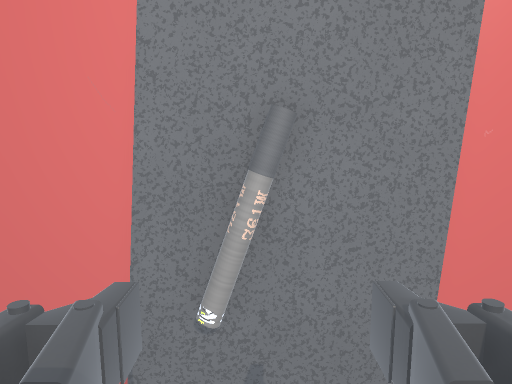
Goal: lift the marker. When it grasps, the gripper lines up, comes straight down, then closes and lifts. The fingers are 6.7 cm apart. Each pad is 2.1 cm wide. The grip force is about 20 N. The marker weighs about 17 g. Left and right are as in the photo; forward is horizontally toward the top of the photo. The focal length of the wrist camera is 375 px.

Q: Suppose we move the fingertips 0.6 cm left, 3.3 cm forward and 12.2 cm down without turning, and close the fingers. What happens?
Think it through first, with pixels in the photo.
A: Open fingertips: [189, 165] and [300, 165]
Their height above the table: 0.7 cm
Way in: clear.
The fingers overlap it by 0.9 cm from their tips.
Width at the pads: 2.1 cm
Once gripped, the pads press on it head-on.
Weight: about 17 g
Center of mass: [244, 219], 3.3 cm horizontally from the middle of where it's gripped
The pads can hold that.
Answer: It's held firmly, and lifts cleanly.
